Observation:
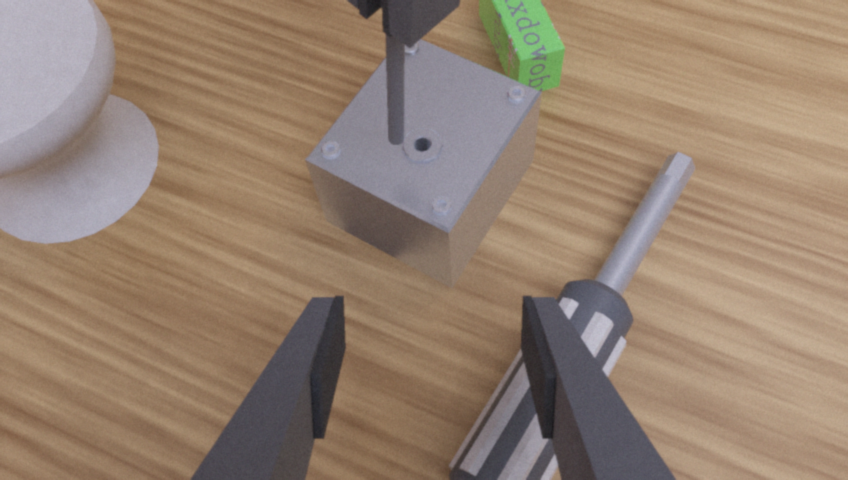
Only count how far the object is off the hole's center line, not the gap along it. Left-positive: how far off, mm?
6.9 mm
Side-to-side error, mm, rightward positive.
-6.9 mm
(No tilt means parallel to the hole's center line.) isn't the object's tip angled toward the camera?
no
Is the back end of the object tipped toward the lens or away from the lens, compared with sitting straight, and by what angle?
Toward the lens, 2.4°
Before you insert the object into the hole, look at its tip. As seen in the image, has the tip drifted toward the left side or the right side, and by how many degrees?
The left side, 4.4 degrees
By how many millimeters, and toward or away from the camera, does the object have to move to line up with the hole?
6.1 mm away from the camera.
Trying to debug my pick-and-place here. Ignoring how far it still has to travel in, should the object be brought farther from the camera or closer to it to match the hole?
Farther
